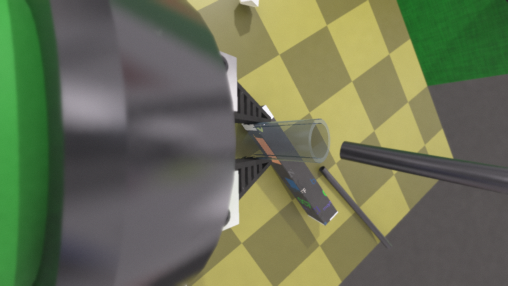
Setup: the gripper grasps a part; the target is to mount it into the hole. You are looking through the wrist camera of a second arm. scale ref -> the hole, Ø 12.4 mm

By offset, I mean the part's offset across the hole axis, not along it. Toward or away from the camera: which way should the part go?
Toward the camera
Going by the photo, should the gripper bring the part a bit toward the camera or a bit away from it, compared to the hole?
A bit toward the camera, 7.2 mm.
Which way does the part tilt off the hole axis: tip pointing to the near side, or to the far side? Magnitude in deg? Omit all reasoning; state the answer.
4° to the near side
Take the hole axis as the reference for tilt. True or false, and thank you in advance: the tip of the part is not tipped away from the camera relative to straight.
True
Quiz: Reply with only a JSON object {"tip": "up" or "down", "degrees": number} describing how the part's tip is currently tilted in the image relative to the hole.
{"tip": "up", "degrees": 9}
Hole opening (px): (320, 140)
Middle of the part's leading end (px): (343, 150)
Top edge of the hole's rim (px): (320, 123)
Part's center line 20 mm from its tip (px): (409, 162)
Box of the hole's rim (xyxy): [311, 122, 328, 158]
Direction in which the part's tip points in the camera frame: [-0.76, -0.17, 0.63]
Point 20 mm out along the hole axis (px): (383, 140)
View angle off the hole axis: 62°
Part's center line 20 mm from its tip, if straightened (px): (409, 151)
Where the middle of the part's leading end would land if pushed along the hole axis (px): (329, 149)
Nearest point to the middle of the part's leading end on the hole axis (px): (334, 140)
